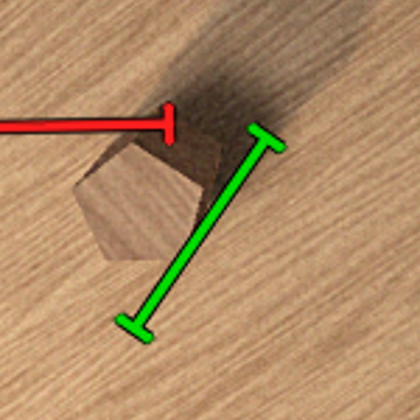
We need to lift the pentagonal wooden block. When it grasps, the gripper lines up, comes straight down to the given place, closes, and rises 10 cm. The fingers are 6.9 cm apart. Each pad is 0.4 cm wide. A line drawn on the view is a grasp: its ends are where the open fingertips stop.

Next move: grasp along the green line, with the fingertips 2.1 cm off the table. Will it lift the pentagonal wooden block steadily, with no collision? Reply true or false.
false
